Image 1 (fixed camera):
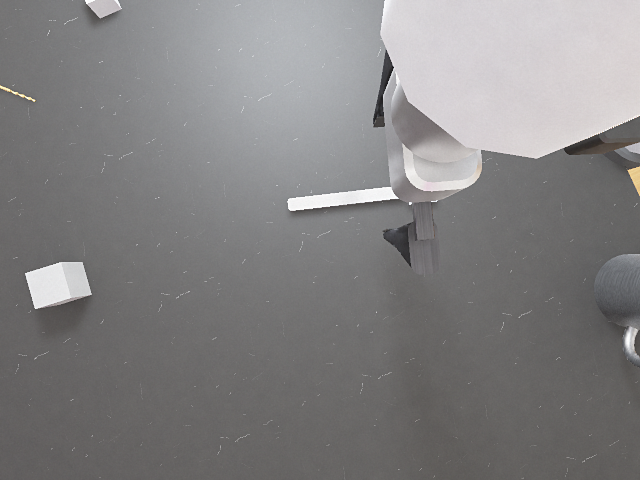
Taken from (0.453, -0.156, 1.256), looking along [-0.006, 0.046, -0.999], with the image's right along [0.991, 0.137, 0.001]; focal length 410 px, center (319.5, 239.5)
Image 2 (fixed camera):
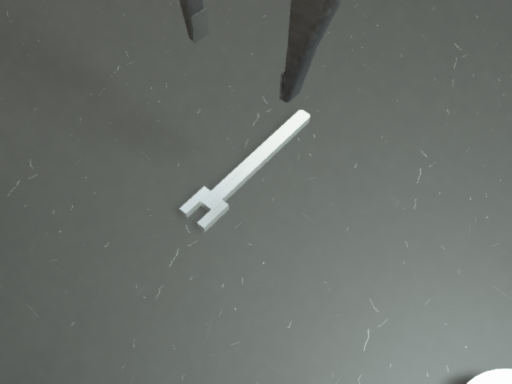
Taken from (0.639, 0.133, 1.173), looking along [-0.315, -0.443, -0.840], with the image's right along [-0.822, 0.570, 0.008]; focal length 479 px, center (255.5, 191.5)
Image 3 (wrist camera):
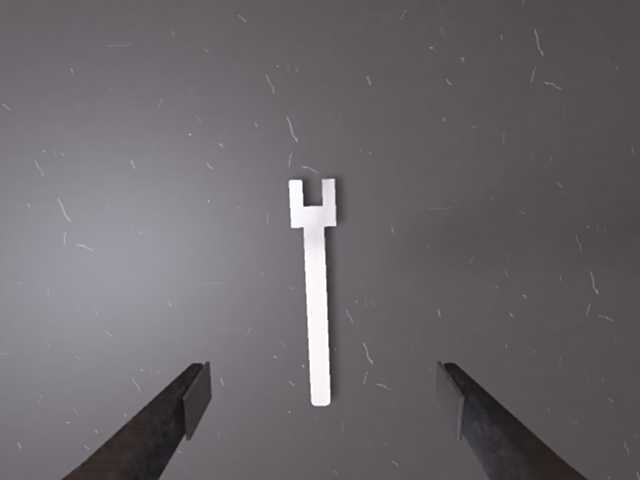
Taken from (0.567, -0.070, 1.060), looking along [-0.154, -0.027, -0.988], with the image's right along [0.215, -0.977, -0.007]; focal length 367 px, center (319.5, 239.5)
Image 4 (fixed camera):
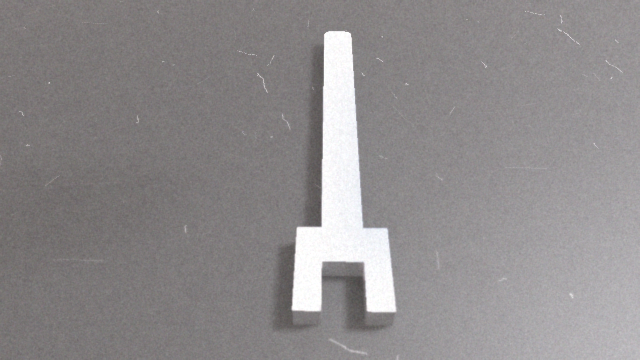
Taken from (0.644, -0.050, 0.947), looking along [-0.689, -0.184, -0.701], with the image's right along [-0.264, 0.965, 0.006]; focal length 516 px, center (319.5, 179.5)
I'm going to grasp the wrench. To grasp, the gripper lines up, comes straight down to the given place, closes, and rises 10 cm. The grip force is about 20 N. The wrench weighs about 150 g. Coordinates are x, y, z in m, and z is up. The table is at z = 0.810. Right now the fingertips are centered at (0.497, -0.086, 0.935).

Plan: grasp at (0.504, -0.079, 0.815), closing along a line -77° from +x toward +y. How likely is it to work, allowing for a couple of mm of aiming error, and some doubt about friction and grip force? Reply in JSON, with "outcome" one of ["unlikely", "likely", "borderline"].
{"outcome": "likely"}
